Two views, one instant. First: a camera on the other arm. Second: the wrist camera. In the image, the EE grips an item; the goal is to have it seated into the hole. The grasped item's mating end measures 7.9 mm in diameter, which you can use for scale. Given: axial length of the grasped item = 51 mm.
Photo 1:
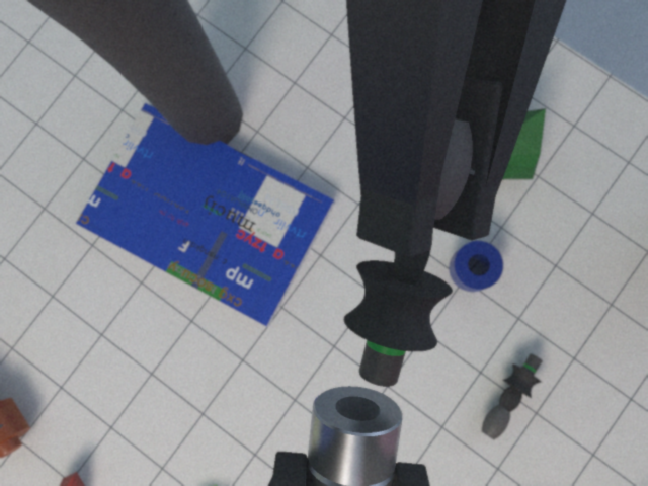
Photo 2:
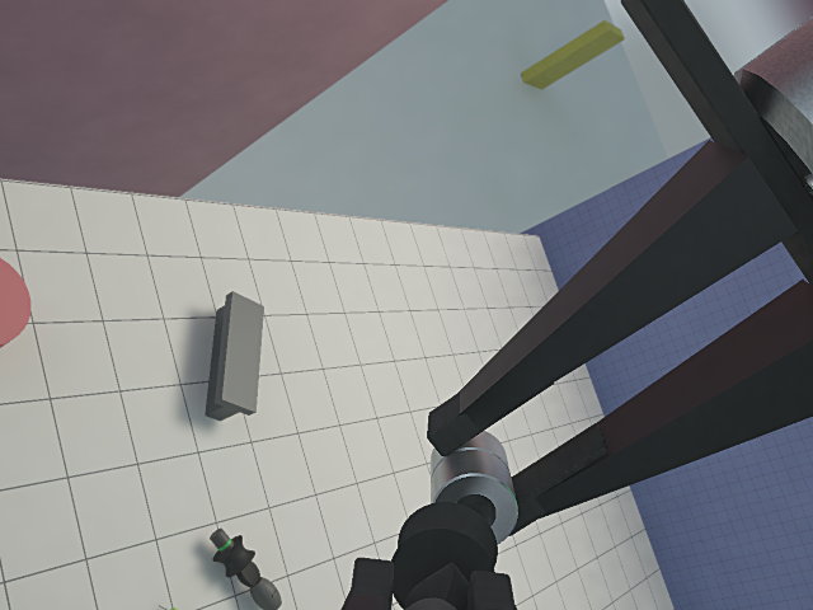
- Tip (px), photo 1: (377, 377)
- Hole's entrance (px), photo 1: (357, 408)
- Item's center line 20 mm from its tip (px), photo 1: (403, 282)
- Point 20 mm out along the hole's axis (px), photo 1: (369, 313)
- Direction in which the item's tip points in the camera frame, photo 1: [-0.22, 0.94, 0.26]
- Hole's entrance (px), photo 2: (474, 513)
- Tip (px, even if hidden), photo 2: (451, 524)
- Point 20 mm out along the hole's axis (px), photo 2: (481, 570)
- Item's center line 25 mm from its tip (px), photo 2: (439, 591)
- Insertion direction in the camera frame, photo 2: [0.02, -0.27, 0.96]
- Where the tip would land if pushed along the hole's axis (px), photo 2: (450, 510)
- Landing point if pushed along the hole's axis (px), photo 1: (374, 400)
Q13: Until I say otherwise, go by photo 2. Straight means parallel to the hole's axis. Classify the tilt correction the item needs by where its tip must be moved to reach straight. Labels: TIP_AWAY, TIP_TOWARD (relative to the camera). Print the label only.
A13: TIP_TOWARD
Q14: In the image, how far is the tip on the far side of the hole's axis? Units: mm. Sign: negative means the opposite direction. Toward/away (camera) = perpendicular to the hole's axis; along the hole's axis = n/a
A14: -1.1
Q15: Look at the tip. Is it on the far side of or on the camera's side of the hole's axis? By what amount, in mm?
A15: Camera's side, 1.1 mm
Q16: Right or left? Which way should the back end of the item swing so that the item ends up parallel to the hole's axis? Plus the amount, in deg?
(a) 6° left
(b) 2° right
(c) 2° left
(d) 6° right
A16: d
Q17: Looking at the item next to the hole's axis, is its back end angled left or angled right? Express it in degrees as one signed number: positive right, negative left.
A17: -6
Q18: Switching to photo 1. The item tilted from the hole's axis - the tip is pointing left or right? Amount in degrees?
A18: Left, 7°
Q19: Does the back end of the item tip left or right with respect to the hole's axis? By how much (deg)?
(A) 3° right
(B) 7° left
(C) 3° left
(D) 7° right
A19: D
